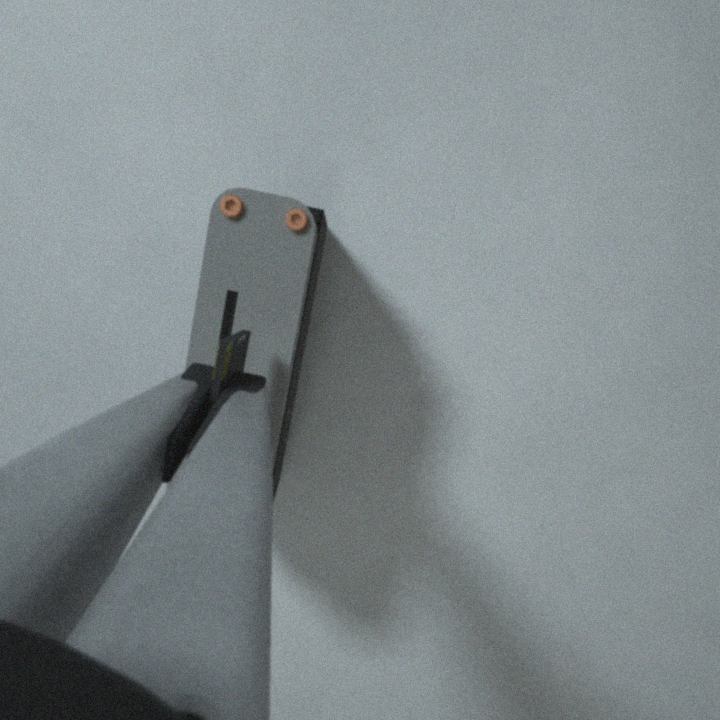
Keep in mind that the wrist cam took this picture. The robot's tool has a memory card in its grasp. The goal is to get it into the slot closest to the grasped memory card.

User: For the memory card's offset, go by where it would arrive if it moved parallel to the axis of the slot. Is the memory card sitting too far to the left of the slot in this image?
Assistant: No
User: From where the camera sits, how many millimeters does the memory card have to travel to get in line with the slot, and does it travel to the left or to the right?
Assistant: 5.3 mm, to the left
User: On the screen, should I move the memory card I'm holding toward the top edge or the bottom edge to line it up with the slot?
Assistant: top
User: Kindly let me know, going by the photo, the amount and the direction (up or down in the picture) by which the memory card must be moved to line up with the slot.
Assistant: Up, 9.5 mm
